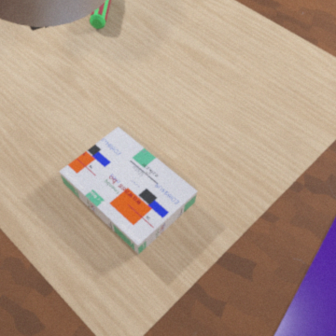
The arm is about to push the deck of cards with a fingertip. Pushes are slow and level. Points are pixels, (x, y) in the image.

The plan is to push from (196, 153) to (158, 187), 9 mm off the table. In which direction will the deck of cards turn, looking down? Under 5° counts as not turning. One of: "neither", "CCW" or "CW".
CW
